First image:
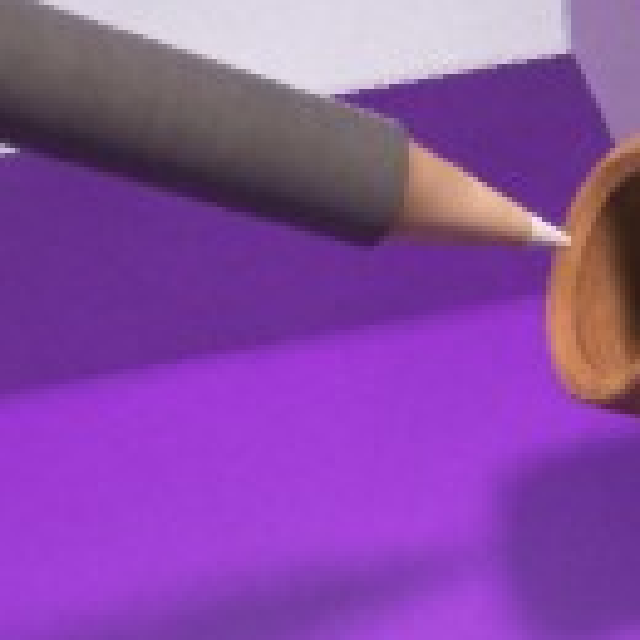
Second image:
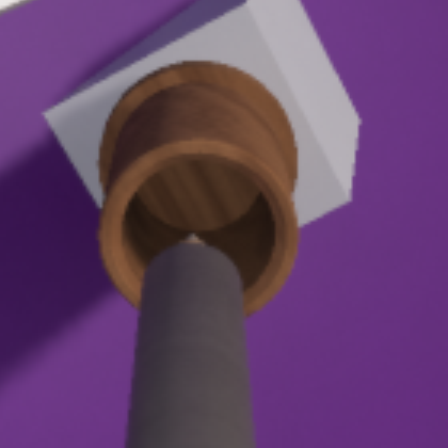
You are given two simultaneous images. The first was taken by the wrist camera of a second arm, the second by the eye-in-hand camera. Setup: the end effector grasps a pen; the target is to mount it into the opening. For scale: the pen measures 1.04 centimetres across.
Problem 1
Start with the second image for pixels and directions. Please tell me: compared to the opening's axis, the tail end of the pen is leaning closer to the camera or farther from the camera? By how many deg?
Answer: 0 deg
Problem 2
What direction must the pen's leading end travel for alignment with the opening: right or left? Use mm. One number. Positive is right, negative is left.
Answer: 0.7
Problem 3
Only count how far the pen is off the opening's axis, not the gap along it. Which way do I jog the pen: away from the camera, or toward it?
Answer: away
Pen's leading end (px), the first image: x=568, y=243
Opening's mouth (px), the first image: x=614, y=268
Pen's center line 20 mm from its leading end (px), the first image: x=326, y=168
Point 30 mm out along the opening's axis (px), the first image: x=247, y=155
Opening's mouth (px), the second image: x=198, y=238
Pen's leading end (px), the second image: x=192, y=239
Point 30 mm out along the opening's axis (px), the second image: x=198, y=340
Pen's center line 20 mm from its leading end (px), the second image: x=191, y=305
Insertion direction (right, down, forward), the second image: [-0.01, -0.37, 0.93]
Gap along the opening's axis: 3.9 mm
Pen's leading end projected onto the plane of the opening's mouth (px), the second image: x=192, y=228
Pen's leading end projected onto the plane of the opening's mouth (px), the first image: x=611, y=257
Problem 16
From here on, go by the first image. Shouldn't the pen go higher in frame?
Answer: No
